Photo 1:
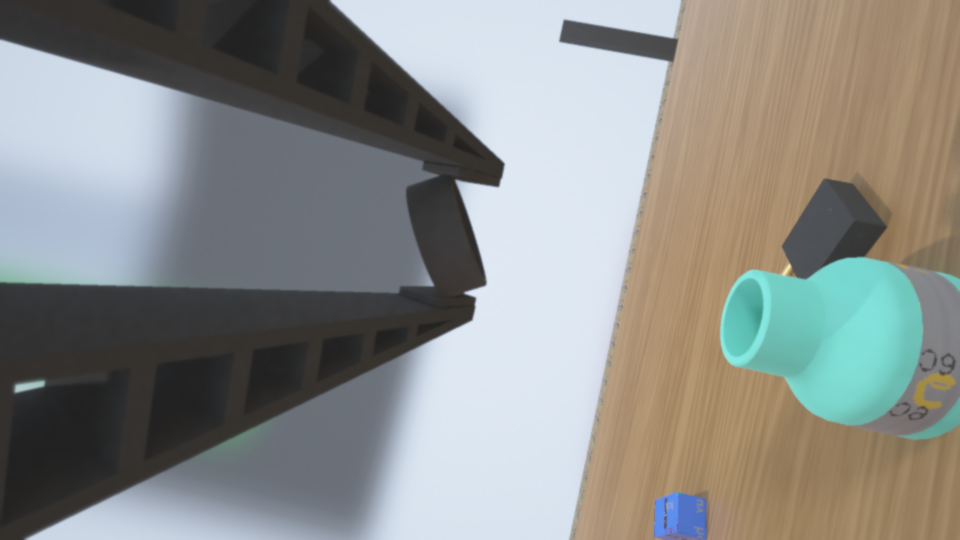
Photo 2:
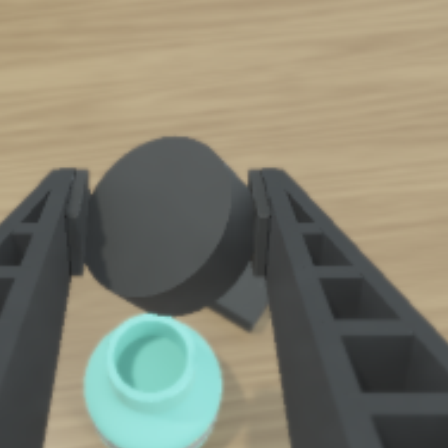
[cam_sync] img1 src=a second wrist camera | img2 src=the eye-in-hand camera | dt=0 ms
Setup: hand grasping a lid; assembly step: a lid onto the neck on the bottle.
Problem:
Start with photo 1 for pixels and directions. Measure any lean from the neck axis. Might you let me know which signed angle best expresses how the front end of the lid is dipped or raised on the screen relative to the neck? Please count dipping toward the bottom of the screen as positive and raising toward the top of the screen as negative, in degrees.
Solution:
-29°

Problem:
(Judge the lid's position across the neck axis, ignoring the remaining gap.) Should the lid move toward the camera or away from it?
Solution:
away

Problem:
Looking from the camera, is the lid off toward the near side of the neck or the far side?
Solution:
Near side

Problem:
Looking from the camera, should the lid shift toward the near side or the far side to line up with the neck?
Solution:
Far side

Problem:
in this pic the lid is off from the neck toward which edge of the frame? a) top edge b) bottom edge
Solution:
a

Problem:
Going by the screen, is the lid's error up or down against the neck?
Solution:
The error is up on the screen.
